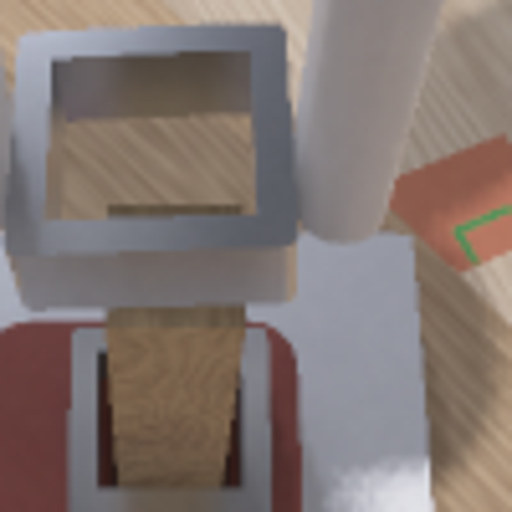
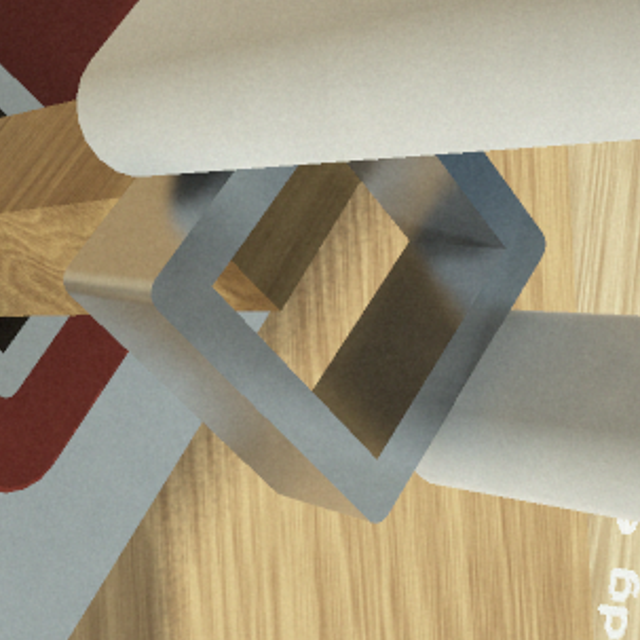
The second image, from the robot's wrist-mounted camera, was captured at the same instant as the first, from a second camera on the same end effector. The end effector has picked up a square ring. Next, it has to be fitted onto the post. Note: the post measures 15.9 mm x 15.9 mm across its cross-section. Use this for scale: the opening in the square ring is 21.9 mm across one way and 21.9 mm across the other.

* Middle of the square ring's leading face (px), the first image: [158, 193]
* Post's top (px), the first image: [175, 264]
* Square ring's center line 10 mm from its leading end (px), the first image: [151, 142]
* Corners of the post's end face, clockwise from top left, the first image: [106, 204], [242, 204], [246, 328], [105, 327]
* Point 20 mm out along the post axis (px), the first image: [178, 177]
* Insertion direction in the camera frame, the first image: [0.00, 0.28, 0.96]
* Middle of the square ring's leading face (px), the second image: [277, 255]
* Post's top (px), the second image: [269, 184]
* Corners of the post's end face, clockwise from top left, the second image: [256, 57], [362, 177], [281, 311], [163, 191]
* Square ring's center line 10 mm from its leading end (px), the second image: [356, 264]
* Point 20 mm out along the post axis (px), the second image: [428, 164]
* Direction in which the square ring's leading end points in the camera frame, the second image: [-0.68, -0.06, 0.73]
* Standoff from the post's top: 4.5 mm
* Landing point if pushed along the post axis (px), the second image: [244, 258]
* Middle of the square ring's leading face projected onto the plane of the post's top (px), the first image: [158, 212]

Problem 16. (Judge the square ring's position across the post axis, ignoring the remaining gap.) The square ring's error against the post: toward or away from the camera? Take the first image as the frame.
Away

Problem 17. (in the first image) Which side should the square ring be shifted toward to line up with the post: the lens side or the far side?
the lens side

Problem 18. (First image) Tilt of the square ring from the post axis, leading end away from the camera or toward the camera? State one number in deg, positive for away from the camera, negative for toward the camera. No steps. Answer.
-5

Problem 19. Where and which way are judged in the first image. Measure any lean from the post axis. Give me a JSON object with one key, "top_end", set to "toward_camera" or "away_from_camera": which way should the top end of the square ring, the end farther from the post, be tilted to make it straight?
{"top_end": "toward_camera"}

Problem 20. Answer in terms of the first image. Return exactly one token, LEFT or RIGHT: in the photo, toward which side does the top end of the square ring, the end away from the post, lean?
LEFT

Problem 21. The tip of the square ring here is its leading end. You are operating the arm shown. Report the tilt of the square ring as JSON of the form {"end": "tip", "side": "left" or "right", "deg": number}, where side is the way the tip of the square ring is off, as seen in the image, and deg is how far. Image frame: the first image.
{"end": "tip", "side": "right", "deg": 4}

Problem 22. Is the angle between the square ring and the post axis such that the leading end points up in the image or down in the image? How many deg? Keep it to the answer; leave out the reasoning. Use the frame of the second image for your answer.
6° up

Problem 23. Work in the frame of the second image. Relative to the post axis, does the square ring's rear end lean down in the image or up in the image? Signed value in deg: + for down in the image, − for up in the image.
6

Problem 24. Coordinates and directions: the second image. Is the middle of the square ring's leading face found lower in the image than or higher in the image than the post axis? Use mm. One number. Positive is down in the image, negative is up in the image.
6.2
